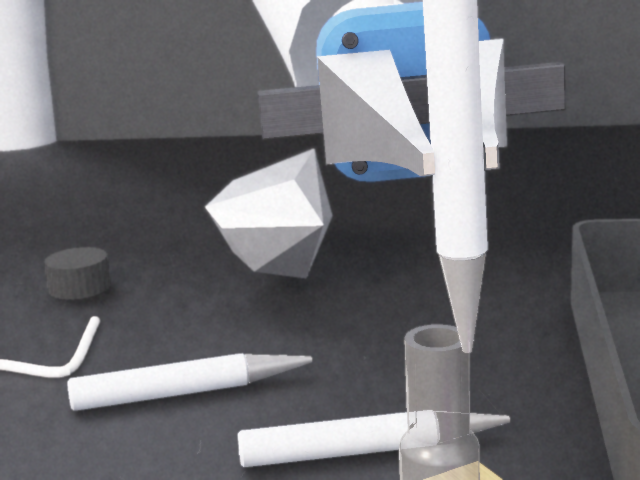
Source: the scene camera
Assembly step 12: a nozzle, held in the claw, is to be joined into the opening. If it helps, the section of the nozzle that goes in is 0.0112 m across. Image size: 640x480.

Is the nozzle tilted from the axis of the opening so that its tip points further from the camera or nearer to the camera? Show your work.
If it were straight, the nozzle would be seen about 65° from end-on
It's seen about 66° from end-on
Its back end leans 66 - 65 = 1° further from the camera, so its tip points nearer to the camera
So: nearer

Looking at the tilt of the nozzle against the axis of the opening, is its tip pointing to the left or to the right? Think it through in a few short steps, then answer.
Tip at (467, 351)
50 mm back along its center line: (457, 155)
If it were straight, that would be at (465, 157)
The difference has a component of 7.5 px to the left
At about 4.29 px/mm, that's 7.5 / 4.29 = 1.7 mm
Its back end leans asin(1.7 / 50) = 2° that way, so its tip points to the right
So: right

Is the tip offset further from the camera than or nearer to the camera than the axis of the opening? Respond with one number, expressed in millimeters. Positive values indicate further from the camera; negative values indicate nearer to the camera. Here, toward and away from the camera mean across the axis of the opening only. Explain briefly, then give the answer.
Tip at (467, 351), opening at (436, 337)
Gap along the axis ≈ 1.2 mm
Pushed straight in, it lands at (467, 355)
Its miss has a component of 18.1 px nearer to the camera
Scale that way ≈ 1.68 px/mm
Offset = 18.1 / 1.68 = 10.8 mm
So: -10.8

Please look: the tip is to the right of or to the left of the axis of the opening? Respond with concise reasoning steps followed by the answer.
Tip at (467, 351), opening at (436, 337)
Gap along the axis ≈ 1.2 mm
Pushed straight in, it lands at (467, 355)
Its miss has a component of 30.2 px to the right
Scale that way ≈ 3.96 px/mm
Offset = 30.2 / 3.96 = 7.6 mm
So: right
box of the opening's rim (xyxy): [413, 328, 460, 347]
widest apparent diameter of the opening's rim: 47 px
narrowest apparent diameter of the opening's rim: 20 px
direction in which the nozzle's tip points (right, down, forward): [0.08, 0.95, 0.30]
